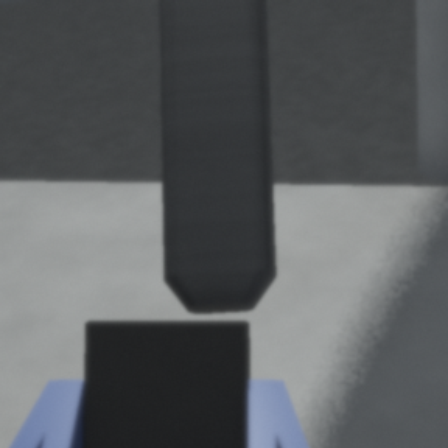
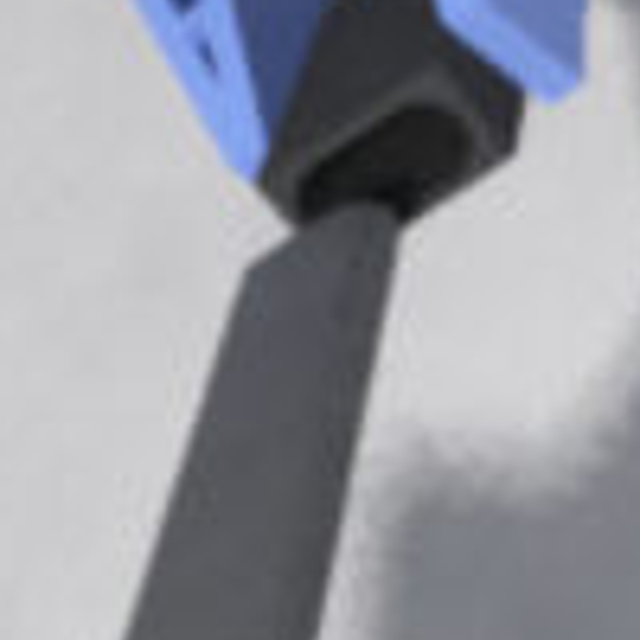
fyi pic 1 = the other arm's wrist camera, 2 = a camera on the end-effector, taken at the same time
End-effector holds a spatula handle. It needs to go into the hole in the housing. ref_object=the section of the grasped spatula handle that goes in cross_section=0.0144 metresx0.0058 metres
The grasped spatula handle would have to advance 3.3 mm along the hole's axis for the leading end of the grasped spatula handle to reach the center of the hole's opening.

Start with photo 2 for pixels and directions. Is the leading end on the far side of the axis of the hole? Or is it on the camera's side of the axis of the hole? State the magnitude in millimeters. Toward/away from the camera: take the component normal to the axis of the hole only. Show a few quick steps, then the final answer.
Photo 2: leading end at [327, 237], hole at [383, 172]
Photo 1: leading end at [220, 308], hole at [172, 332]
Let g be the gap along the axis, d the offset away from photo 2's camera, and s the offset to the right in photo 2
s ≈ -2.8 mm
In photo 2 it looks 6.3 mm out along the axis: 0.47 g + 0.88 d + 0.01 s = 6.3
In photo 1 it looks 3.1 mm out along the axis: 0.96 g - 0.14 d - 0.24 s = 3.1
Solving: g = 3.3 mm, d = 5.4 mm
So: Far side, 5.4 mm

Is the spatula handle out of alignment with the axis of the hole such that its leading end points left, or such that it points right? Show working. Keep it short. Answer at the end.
Leading end at [327, 237]
50 mm back along its center line: [226, 613]
If it were straight, that would be at [199, 618]
The difference has a component of 24.2 px right
At about 15.94 px/mm, that's 24.2 / 15.94 = 1.5 mm
Its back end leans asin(1.5 / 50) = 2° that way, so its leading end points left
So: Left

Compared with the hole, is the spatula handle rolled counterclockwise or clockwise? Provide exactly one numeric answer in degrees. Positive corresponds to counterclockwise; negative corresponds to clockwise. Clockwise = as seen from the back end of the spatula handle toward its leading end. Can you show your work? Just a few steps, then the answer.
Across its leading end, its midline runs from [315, 221] to [338, 253]
Matched to the hole, that would run from [313, 222] to [340, 252]
So it's rolled about 4° clockwise
So: -4

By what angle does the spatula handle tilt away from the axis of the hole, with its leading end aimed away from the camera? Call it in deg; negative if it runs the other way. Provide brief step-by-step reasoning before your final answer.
Leading end at [327, 237]
50 mm back along its center line: [226, 613]
If it were straight, that would be at [199, 618]
The difference has a component of 12.0 px towards the camera
At about 13.28 px/mm, that's 12.0 / 13.28 = 0.9 mm
Its back end leans asin(0.9 / 50) = 1° that way, so its leading end points away from the camera
So: +1

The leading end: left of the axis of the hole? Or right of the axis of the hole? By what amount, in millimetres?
Left, 2.8 mm

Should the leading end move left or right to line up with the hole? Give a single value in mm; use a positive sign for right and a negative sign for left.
+2.8
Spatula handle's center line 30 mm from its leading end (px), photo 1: [214, 87]
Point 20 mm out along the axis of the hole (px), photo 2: [346, 294]
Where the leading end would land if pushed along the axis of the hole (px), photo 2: [333, 218]
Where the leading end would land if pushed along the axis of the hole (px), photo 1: [220, 334]
